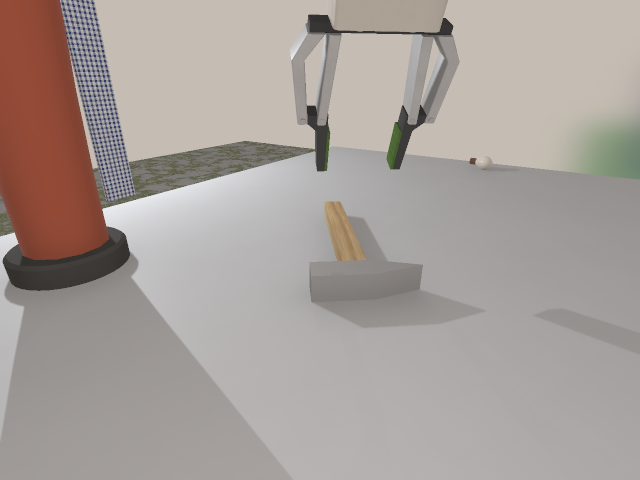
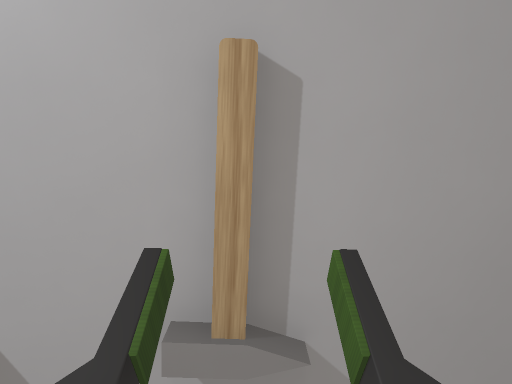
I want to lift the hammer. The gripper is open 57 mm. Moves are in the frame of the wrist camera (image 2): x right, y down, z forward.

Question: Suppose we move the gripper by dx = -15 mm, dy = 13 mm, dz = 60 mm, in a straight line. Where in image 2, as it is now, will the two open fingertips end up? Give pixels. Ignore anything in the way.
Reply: [173, 264] and [278, 265]

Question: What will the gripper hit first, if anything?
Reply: Nothing
